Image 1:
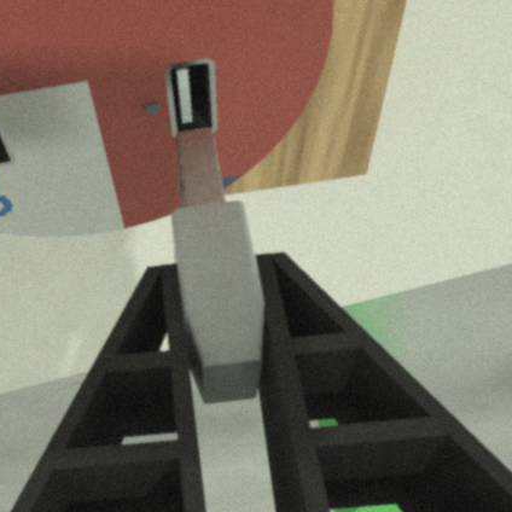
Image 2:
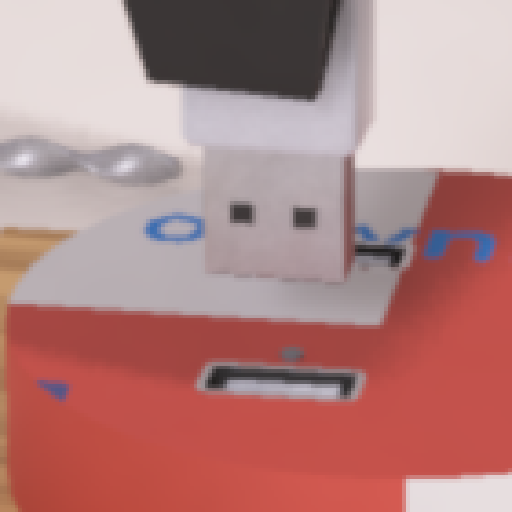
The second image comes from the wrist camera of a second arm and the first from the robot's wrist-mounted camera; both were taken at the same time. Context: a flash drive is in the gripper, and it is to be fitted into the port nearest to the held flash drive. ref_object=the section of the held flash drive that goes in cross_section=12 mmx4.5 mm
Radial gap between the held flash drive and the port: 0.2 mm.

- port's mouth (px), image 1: (192, 100)
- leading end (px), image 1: (194, 160)
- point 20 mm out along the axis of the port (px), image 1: (209, 224)
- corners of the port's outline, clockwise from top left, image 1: (169, 68), (208, 61), (212, 129), (177, 135)
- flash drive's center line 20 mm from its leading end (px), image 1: (216, 295)
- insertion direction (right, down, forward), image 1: [-0.05, -0.90, 0.44]
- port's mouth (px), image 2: (281, 381)
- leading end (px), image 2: (279, 268)
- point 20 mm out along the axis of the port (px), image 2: (281, 157)
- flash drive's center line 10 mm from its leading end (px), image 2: (278, 157)
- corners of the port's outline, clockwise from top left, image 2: (214, 365), (358, 374), (349, 398), (202, 389)
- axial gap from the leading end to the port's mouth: 0.98 cm
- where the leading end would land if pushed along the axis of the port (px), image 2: (279, 377)
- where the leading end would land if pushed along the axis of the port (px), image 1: (186, 103)

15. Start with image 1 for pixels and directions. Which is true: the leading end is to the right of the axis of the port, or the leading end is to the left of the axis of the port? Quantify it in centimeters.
0.08 cm left

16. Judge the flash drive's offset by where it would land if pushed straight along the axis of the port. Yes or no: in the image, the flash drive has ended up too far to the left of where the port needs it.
Yes

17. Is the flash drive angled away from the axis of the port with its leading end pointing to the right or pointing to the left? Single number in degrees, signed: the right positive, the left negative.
-1

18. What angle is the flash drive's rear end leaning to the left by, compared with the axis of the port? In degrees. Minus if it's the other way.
-1

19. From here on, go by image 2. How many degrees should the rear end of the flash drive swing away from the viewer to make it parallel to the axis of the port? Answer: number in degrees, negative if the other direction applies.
1
